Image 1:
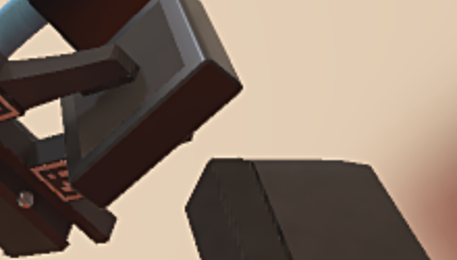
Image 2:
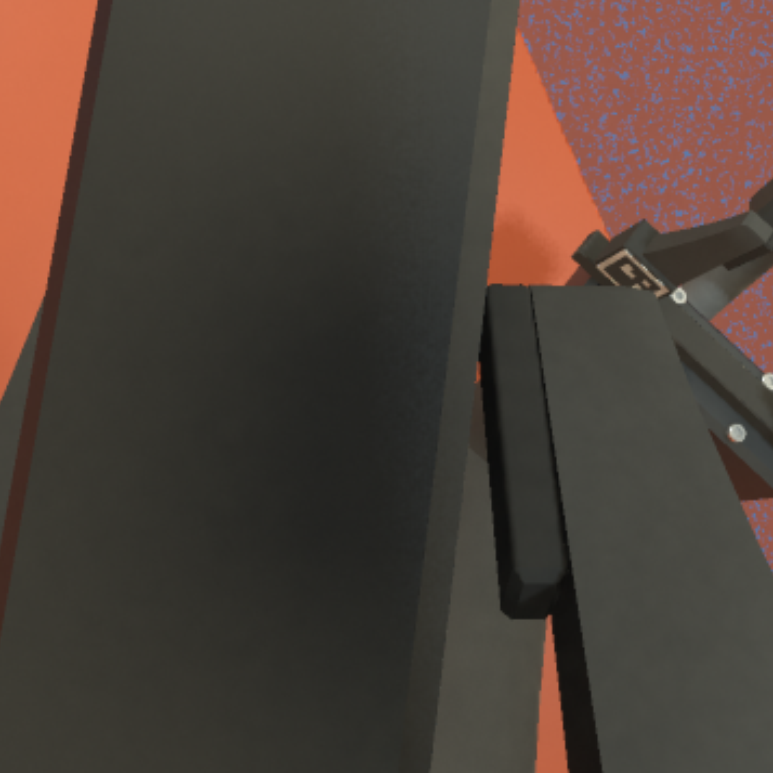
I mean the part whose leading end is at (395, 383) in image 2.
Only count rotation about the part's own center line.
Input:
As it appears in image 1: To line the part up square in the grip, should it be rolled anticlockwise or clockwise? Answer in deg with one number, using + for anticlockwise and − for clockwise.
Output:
-7
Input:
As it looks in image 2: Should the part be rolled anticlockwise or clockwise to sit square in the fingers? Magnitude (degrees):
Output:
anticlockwise, 7 degrees
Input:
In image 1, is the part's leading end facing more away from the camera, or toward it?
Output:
toward
